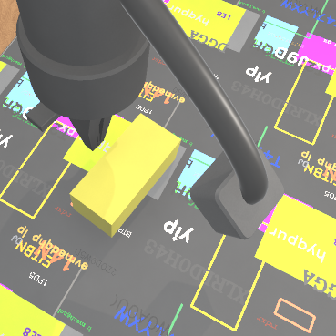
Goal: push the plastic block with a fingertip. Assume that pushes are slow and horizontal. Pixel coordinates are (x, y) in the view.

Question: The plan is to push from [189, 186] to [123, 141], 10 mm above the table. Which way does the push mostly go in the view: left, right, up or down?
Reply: left

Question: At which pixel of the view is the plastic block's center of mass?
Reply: [126, 175]

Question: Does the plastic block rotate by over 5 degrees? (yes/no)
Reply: yes
